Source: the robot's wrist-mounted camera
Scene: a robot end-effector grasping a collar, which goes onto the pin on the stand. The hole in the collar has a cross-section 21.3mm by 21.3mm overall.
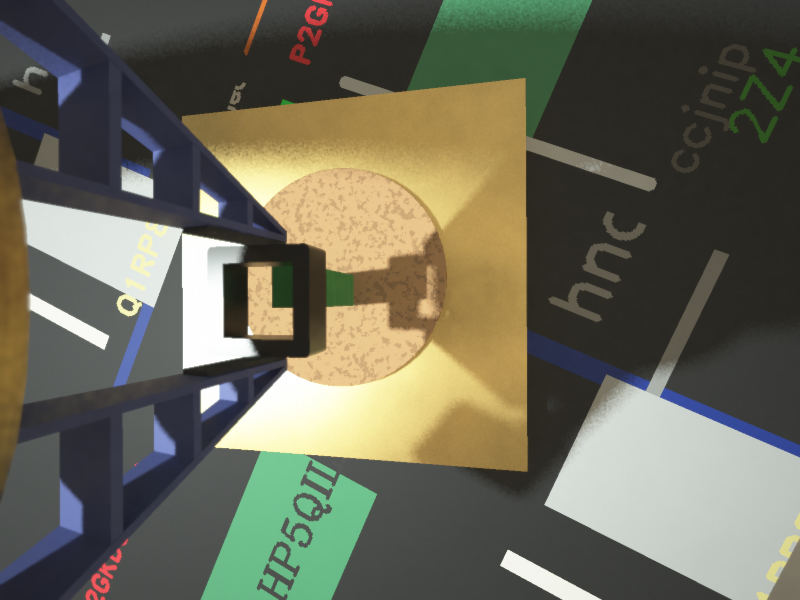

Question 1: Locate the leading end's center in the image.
[279, 300]
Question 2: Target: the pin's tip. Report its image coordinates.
[290, 287]
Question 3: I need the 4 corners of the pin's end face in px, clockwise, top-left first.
[271, 266], [310, 265], [310, 307], [271, 307]
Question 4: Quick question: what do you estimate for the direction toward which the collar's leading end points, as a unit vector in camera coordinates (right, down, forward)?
[0.18, 0.00, 0.98]
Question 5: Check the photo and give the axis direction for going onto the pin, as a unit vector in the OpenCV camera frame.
[0.18, 0.00, 0.98]
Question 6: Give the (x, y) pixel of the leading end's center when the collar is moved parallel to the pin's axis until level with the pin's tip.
[291, 300]
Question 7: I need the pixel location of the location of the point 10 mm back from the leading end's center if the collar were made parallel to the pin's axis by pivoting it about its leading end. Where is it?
[261, 300]
